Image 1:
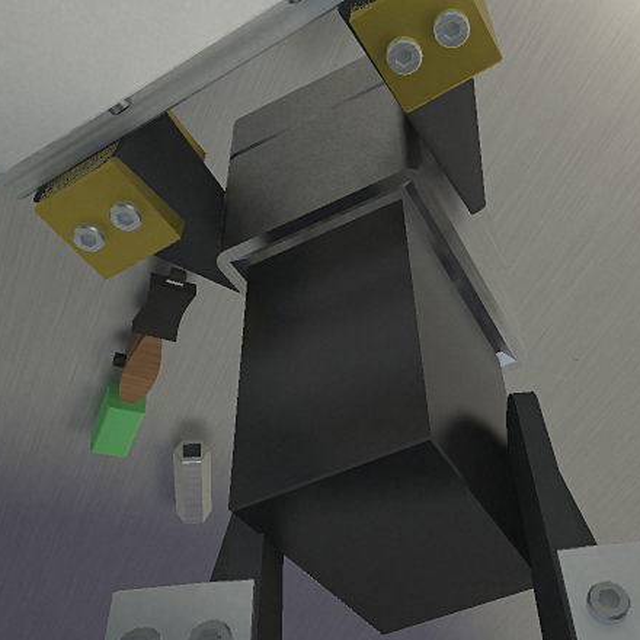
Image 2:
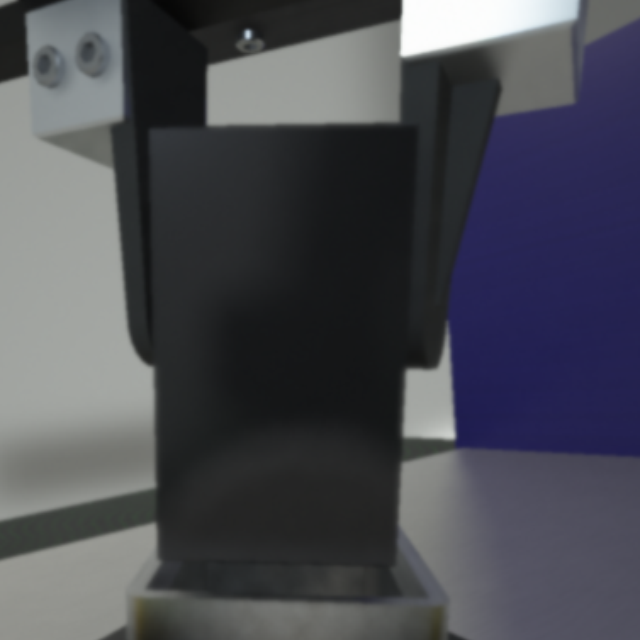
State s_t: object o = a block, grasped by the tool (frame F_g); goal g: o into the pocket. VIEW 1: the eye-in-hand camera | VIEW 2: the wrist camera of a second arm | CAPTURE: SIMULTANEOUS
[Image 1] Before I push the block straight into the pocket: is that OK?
No. Shift the block 4 mm away from the camera. Then push it straight in.
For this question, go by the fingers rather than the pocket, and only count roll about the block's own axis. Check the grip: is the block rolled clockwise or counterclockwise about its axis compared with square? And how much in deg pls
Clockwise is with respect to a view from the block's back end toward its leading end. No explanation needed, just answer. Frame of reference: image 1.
24.0° counterclockwise
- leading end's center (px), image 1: (383, 315)
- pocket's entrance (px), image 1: (384, 315)
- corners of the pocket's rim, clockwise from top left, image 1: (246, 265), (405, 194), (503, 358), (368, 410)
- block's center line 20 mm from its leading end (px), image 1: (390, 398)
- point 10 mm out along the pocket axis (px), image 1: (387, 353)
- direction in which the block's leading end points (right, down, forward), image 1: [-0.10, -0.72, 0.68]
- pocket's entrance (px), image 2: (285, 539)
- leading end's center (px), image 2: (277, 521)
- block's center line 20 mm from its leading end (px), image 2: (279, 388)
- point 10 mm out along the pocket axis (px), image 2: (286, 477)
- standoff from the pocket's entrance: 4 mm
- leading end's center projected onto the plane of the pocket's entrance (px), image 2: (277, 545)
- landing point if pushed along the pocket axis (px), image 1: (382, 301)
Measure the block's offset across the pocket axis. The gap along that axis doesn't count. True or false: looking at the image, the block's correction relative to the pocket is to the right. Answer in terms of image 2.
True
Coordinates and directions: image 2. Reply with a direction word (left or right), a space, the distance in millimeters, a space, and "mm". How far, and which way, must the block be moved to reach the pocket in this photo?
right 1 mm
